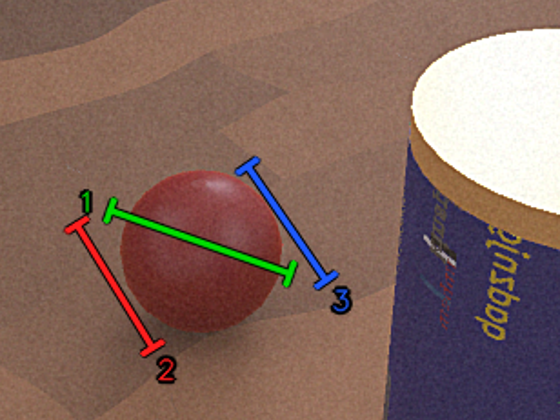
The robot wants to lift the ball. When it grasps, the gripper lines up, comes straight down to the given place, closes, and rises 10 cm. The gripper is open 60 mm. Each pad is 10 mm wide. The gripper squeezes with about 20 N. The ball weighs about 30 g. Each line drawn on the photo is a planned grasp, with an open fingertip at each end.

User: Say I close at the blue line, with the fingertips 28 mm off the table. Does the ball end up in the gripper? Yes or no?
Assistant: No
